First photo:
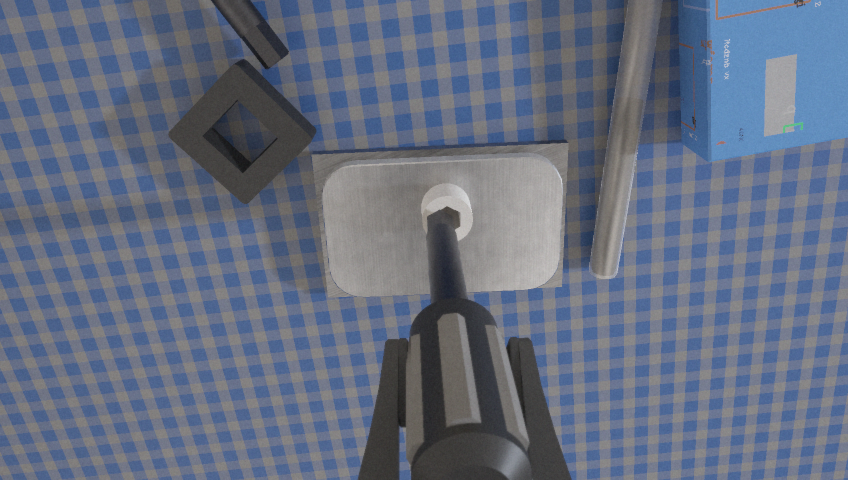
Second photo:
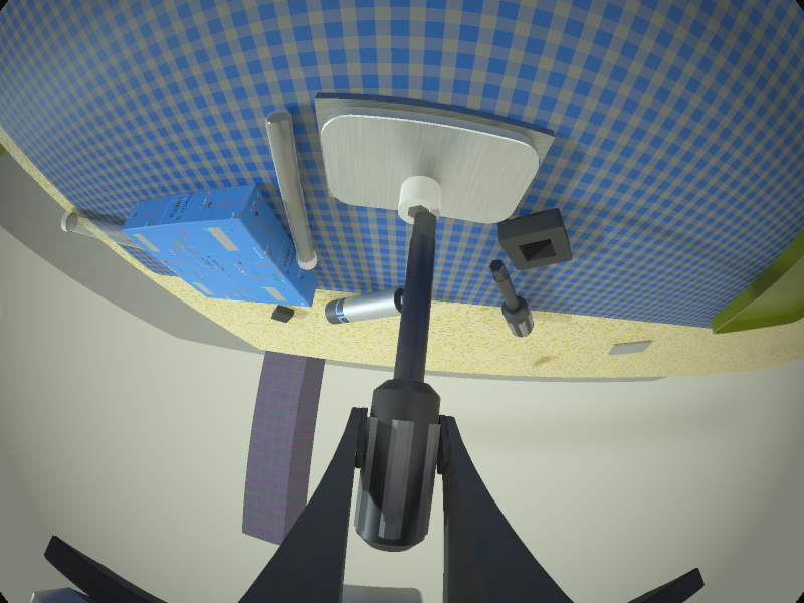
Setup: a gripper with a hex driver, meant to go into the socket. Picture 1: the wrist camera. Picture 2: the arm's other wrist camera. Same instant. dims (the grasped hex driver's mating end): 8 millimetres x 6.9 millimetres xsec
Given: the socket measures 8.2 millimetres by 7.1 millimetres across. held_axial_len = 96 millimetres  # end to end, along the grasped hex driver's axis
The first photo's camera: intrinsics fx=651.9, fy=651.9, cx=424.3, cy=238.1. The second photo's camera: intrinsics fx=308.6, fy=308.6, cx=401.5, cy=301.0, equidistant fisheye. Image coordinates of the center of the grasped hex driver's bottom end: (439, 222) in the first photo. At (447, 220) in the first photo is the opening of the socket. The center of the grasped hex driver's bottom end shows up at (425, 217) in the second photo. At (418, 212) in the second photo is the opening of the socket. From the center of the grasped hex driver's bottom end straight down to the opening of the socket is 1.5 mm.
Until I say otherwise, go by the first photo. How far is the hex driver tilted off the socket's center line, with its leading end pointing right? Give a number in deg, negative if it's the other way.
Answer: -0.6
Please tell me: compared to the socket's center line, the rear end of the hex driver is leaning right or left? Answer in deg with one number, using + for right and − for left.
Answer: 0.6
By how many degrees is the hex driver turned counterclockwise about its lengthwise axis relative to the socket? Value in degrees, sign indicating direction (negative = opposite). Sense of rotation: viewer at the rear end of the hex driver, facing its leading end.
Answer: -2.1
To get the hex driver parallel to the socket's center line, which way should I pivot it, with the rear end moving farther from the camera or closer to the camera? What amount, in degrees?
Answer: 1.1 deg closer
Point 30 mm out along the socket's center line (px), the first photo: (453, 268)
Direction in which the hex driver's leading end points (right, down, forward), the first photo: [-0.03, -0.42, 0.91]
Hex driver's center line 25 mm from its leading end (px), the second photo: (418, 284)
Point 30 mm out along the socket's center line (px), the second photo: (410, 295)
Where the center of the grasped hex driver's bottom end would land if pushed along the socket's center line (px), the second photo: (425, 213)
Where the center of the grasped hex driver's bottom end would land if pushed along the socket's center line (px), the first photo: (439, 220)
